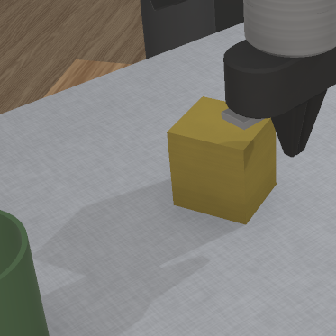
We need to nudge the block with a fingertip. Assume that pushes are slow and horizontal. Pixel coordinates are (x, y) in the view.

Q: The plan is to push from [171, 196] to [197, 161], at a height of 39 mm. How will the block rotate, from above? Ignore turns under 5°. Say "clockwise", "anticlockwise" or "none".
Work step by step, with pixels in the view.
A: In the view, it goes mostly up.
The center of mass is at [223, 159]. Projected to the push's height, it's at [223, 154].
The push's line passes left of the center of mass.
Pushing up, left of the center of mass, turns it clockwise.
Answer: clockwise
